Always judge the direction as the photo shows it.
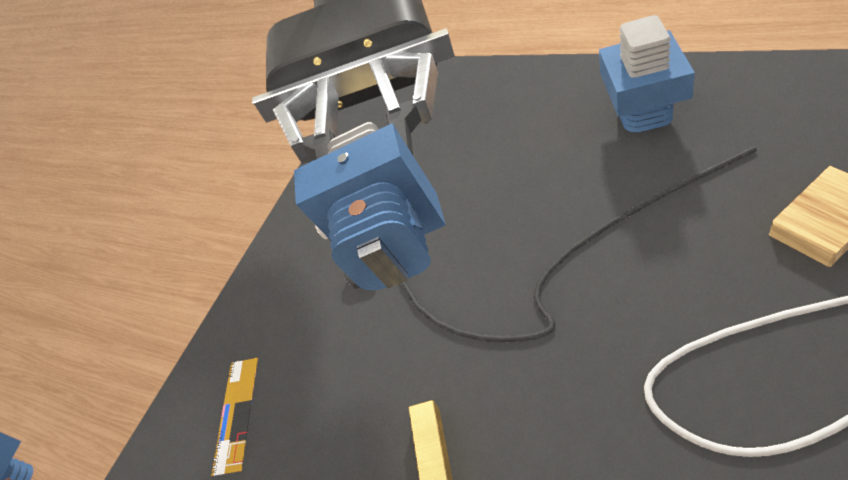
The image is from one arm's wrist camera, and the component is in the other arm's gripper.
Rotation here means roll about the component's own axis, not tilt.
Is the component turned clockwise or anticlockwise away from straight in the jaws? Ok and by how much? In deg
7 degrees anticlockwise
